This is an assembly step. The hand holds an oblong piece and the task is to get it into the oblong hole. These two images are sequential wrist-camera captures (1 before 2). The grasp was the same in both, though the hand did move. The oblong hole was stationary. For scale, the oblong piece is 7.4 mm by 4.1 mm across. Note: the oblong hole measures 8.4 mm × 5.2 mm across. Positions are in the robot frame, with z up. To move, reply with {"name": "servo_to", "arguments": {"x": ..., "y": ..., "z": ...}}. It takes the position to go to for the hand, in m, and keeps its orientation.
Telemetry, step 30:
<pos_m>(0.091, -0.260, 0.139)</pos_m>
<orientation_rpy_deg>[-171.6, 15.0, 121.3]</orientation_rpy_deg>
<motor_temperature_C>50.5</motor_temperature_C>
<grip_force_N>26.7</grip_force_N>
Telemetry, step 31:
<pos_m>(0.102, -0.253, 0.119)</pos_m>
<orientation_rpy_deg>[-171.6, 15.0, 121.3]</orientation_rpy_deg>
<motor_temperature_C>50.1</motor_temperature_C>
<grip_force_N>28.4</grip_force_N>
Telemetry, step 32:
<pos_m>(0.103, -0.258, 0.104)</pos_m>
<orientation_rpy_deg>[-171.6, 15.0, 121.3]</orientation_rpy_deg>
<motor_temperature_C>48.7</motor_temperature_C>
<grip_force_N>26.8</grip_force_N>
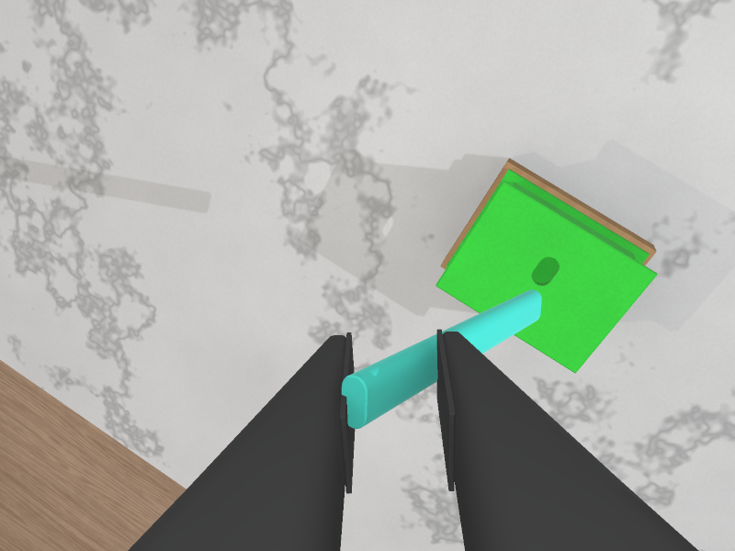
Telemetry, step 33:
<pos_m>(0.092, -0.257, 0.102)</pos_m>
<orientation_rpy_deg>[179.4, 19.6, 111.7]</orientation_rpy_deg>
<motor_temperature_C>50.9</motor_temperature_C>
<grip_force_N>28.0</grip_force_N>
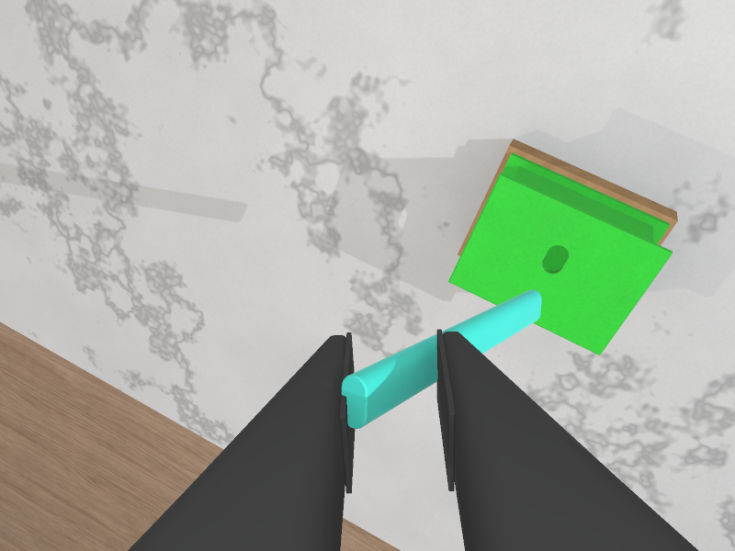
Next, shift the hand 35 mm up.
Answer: {"name": "servo_to", "arguments": {"x": 0.092, "y": -0.257, "z": 0.137}}
